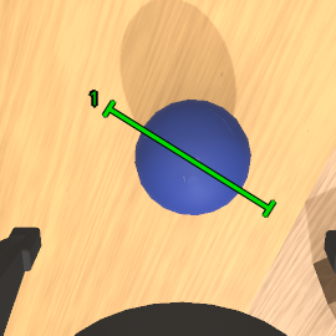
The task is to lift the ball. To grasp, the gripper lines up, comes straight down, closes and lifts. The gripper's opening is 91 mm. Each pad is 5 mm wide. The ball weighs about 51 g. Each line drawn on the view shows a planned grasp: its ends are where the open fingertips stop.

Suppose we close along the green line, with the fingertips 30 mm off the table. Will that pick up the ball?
Yes.
